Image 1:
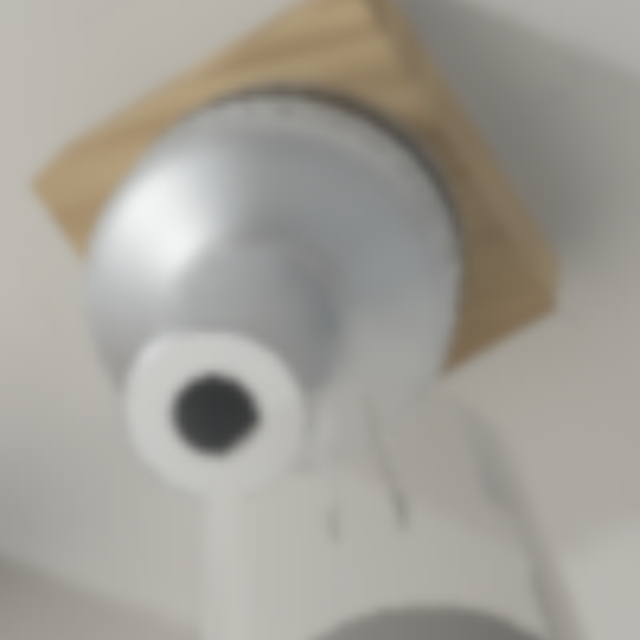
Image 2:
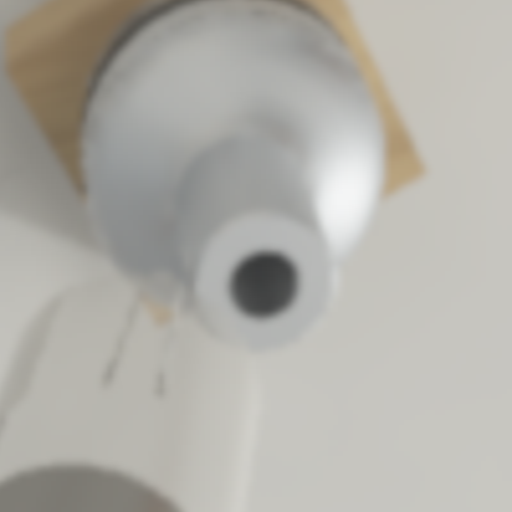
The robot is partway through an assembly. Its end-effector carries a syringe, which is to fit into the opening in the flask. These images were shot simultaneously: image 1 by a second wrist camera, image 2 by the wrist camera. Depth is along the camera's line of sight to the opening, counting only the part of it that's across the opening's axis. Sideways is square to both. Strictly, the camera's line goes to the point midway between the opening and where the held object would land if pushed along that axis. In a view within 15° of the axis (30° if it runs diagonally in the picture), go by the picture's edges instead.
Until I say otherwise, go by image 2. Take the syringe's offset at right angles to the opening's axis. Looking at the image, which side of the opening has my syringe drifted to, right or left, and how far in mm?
Left, 9.0 mm

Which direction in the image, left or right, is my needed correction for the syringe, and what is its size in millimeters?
Right, 9.0 mm

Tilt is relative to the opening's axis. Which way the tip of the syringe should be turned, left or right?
It should be turned to the left.

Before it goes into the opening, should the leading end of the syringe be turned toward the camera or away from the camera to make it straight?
toward

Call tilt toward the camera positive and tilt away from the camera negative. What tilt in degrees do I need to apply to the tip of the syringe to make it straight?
+3°

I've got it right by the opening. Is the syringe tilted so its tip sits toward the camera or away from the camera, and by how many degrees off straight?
Tip away from the camera, 3°
